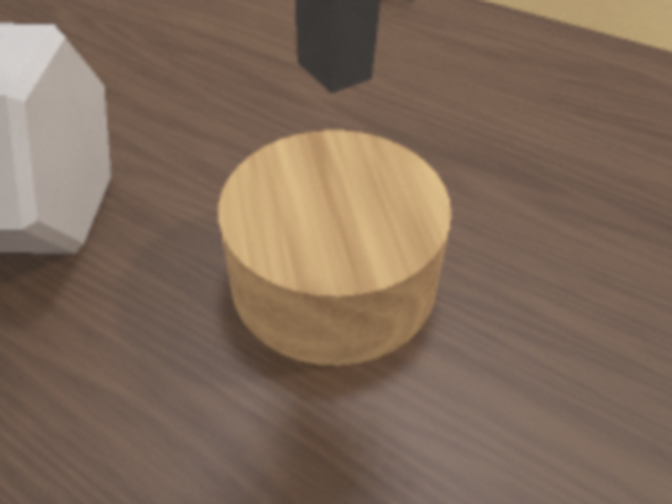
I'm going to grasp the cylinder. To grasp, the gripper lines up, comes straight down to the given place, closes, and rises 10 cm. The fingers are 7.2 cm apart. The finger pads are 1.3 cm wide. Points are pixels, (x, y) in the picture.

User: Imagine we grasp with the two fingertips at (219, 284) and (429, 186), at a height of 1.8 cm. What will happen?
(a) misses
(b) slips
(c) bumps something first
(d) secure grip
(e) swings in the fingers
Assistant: d
